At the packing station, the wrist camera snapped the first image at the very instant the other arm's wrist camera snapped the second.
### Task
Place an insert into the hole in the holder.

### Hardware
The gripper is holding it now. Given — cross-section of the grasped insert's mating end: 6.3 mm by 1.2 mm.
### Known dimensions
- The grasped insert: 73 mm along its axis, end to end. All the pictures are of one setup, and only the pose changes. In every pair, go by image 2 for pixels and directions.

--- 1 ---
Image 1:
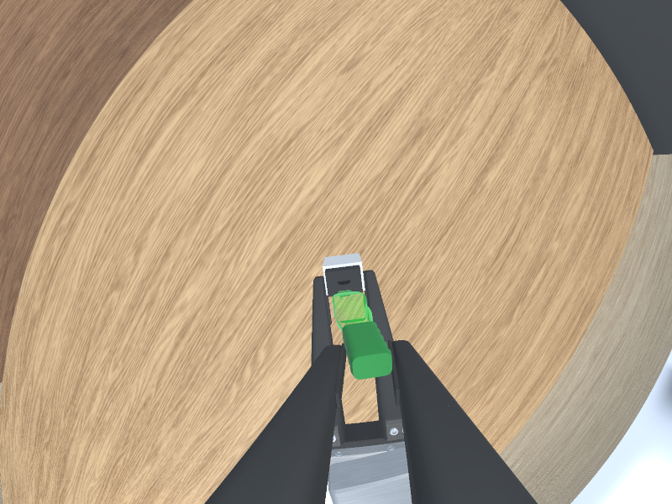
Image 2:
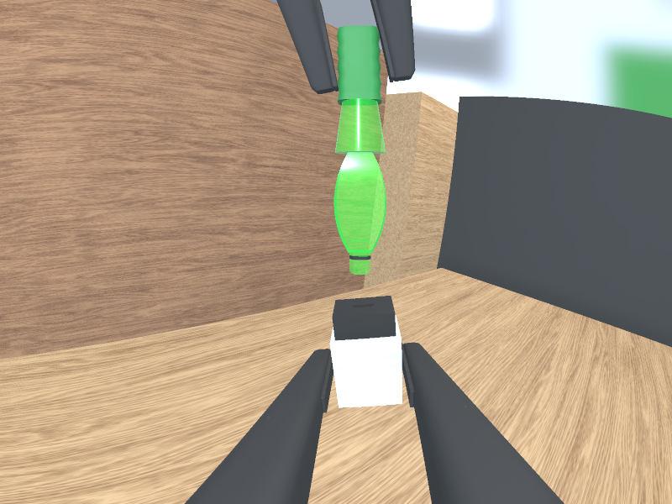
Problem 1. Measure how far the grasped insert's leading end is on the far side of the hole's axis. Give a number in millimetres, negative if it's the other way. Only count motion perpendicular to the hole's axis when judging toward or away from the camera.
-1

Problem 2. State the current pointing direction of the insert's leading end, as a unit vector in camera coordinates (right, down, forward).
[0.01, 0.97, 0.25]

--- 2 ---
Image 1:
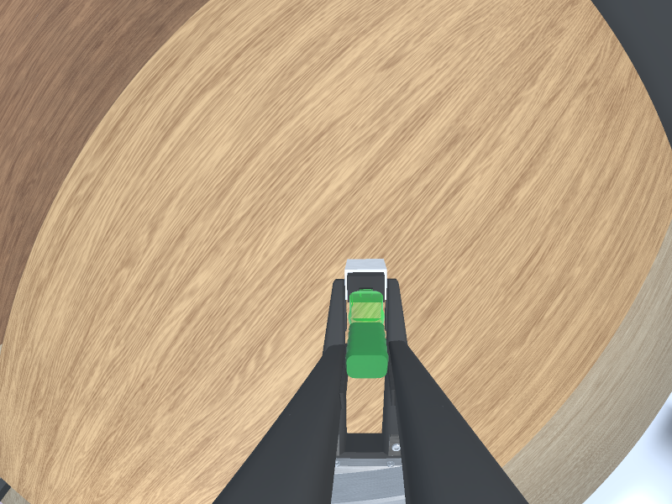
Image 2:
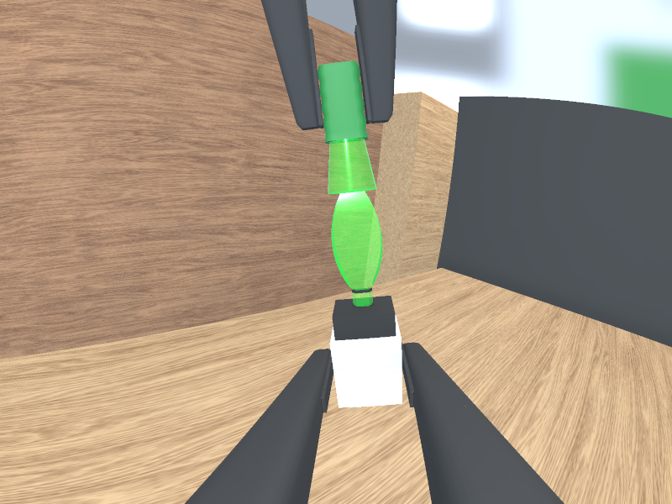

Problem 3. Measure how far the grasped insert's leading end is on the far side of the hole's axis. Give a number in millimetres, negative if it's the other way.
0

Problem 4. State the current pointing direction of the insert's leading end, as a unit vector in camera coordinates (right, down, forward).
[0.11, 0.97, 0.23]

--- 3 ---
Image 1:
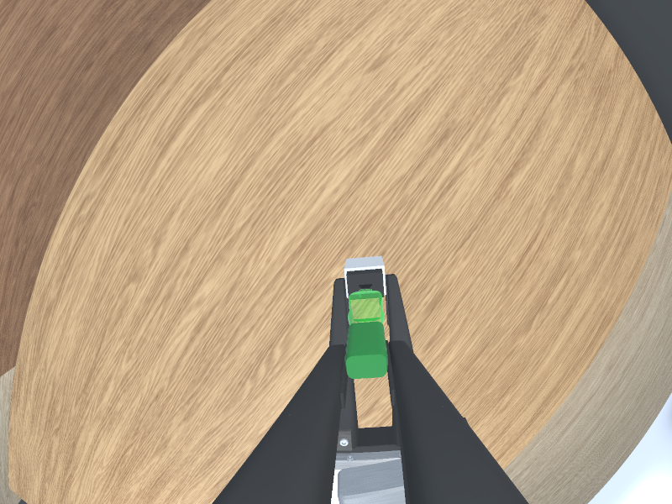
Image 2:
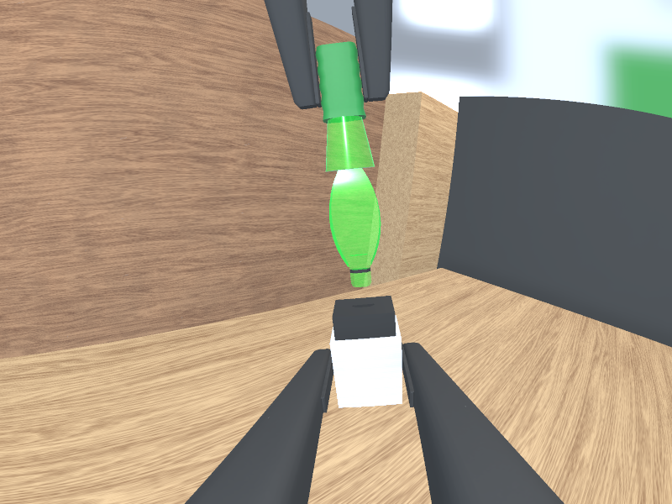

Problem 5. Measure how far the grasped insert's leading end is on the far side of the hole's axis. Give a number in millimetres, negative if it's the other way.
0

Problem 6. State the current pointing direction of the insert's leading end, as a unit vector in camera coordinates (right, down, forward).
[0.11, 0.97, 0.23]
